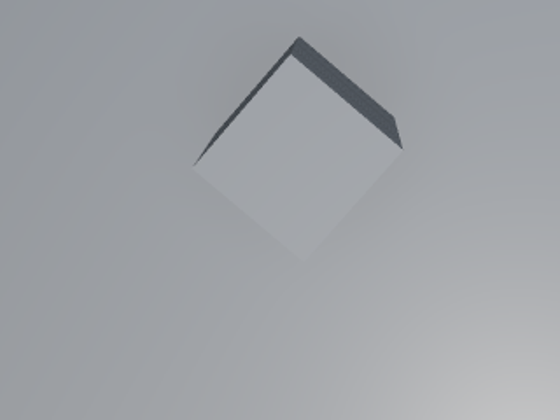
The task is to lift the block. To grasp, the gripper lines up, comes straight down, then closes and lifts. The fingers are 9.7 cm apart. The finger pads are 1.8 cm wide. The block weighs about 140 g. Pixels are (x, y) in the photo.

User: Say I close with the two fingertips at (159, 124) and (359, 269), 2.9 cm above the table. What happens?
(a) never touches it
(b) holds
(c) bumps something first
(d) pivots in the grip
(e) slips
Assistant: b
